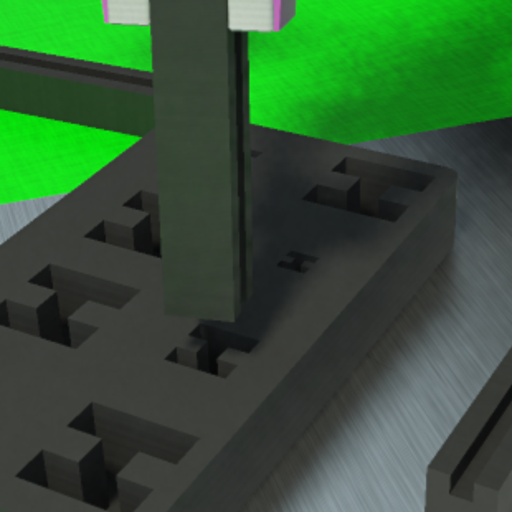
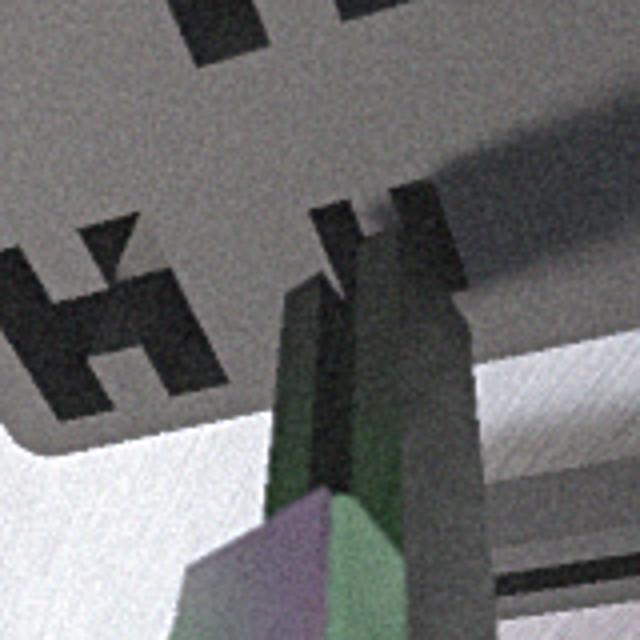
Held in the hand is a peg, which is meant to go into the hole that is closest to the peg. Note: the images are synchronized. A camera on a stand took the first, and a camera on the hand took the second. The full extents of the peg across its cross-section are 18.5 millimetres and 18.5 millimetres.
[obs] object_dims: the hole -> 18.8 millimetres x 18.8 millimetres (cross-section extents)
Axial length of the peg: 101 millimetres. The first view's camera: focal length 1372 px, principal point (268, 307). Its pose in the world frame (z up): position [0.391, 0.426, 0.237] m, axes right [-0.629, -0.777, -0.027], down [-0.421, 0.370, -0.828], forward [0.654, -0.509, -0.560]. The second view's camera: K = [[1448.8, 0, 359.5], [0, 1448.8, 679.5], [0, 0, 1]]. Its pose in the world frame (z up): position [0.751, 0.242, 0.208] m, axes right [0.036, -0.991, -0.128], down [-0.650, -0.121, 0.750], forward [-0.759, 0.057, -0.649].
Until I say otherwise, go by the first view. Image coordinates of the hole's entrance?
(212, 349)
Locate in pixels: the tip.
(209, 303)
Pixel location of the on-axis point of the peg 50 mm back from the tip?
(203, 116)
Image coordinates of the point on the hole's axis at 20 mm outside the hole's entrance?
(208, 286)
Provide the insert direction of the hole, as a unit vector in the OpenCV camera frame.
[0.03, 0.83, 0.56]
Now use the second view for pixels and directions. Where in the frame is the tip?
(378, 309)
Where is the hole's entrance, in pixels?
(390, 250)
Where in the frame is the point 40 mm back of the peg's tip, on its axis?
(377, 476)
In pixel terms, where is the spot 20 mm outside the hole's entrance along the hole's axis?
(373, 332)
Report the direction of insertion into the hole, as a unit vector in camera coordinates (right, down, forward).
[0.13, -0.75, 0.65]
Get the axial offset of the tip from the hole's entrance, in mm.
14.7 mm
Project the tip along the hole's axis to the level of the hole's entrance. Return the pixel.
(390, 250)
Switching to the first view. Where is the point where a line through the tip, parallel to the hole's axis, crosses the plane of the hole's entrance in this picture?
(212, 349)
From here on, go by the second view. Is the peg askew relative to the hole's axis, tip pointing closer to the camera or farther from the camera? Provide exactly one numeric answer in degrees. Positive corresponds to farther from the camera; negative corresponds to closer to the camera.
7
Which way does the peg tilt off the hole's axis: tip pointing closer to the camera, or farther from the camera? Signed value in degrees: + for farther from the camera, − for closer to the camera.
7
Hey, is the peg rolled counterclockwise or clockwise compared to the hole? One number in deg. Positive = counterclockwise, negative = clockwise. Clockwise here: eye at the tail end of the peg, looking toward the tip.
14
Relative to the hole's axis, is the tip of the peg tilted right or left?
left
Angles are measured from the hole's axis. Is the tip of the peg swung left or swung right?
It's swung left.
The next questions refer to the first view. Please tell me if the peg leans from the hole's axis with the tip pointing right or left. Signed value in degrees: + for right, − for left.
-1
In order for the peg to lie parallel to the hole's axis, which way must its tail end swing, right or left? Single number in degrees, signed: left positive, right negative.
1
